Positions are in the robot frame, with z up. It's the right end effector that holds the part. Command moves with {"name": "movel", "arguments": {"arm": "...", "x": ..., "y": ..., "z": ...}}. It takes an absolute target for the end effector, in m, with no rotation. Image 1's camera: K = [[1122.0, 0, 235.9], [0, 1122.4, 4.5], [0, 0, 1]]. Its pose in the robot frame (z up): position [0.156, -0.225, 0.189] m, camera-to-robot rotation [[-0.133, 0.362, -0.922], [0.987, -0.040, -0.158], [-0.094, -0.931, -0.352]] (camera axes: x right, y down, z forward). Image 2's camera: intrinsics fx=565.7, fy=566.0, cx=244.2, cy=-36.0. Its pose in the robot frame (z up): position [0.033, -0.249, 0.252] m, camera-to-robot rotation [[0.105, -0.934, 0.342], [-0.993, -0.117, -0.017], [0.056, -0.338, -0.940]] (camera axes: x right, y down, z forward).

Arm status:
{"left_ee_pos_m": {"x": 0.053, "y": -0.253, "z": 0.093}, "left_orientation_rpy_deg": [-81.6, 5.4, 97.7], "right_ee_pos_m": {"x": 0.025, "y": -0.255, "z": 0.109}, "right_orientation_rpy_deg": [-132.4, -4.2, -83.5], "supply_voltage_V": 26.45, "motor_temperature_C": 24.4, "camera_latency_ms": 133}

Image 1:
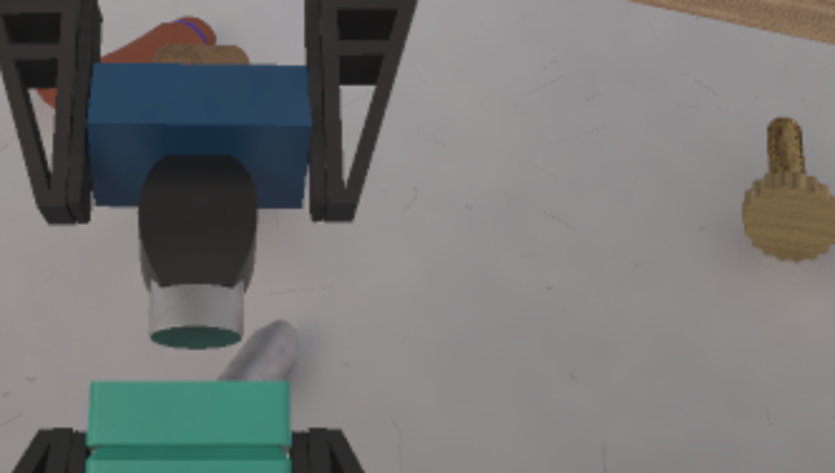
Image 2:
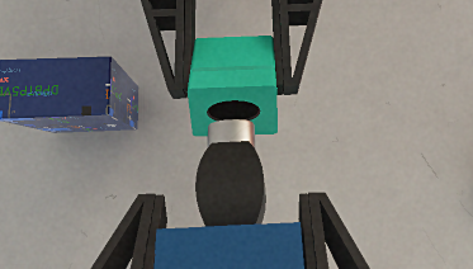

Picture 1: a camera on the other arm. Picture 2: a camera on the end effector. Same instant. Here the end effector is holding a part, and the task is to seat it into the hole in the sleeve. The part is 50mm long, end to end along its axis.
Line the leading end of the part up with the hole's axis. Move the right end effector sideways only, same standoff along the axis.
{"name": "movel", "arguments": {"arm": "right", "x": 0.024, "y": -0.256, "z": 0.108}}

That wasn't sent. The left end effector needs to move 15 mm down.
{"name": "movel", "arguments": {"arm": "left", "x": 0.053, "y": -0.253, "z": 0.078}}
